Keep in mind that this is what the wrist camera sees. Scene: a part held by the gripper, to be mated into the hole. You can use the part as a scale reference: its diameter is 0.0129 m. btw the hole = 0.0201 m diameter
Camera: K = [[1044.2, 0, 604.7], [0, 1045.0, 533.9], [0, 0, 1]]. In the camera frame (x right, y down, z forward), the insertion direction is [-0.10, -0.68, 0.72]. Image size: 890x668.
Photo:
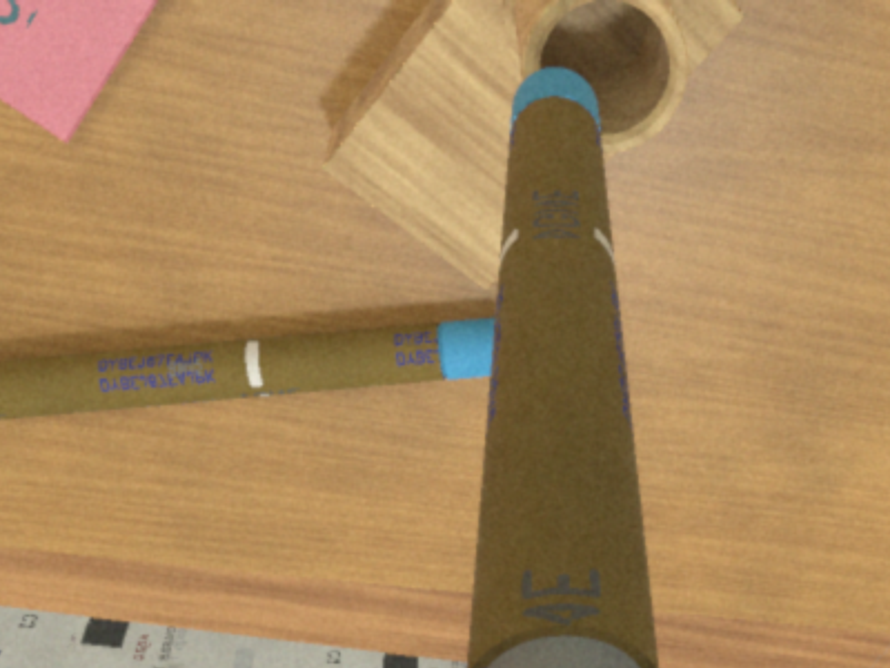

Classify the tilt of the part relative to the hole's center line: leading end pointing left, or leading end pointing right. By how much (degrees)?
right, 3 degrees
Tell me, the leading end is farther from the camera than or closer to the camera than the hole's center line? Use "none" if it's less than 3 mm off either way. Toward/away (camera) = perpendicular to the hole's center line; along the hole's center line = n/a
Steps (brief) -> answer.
Leading end at [555, 110], hole at [605, 72]
Gap along the axis ≈ 5.2 mm
Pushed straight in, it lands at [552, 97]
Its miss has a component of 10.9 px farther from the camera
Scale that way ≈ 6.64 px/mm
Offset = 10.9 / 6.64 = 1.6 mm
So: none
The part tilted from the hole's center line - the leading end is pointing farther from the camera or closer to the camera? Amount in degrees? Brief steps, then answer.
If it were straight, the part would be seen about 21° from end-on
It's seen about 18° from end-on
Its back end leans 21 - 18 = 3° closer to the camera, so its leading end points farther from the camera
So: farther, 3 degrees
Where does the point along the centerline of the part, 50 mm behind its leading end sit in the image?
[557, 257]
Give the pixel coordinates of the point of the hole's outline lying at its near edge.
[591, 4]
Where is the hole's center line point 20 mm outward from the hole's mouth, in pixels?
[620, 125]
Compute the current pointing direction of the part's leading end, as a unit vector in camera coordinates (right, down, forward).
[-0.04, -0.64, 0.76]
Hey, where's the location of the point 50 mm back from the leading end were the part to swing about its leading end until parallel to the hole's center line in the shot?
[583, 278]
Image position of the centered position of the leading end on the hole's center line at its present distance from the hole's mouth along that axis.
[609, 85]
